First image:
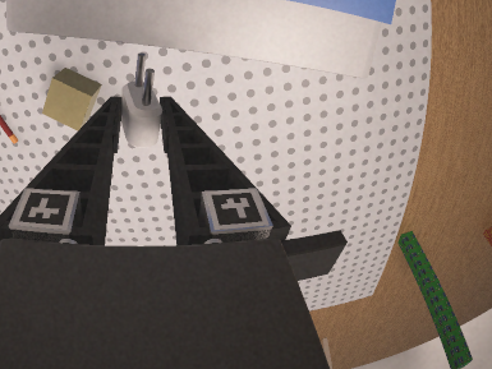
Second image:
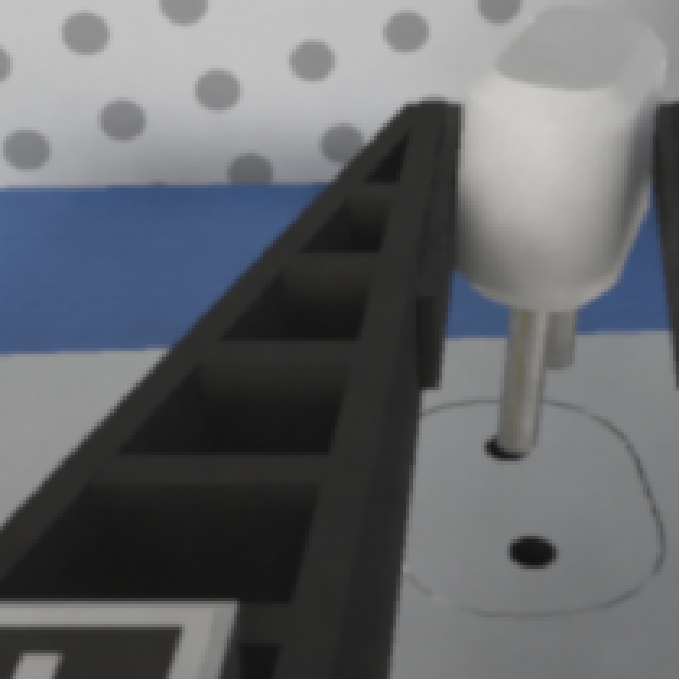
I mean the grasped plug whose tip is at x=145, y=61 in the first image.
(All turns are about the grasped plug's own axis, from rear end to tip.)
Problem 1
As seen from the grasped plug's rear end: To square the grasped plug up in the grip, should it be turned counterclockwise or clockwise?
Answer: Counterclockwise
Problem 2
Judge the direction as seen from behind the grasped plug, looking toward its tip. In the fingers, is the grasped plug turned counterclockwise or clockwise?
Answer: Clockwise
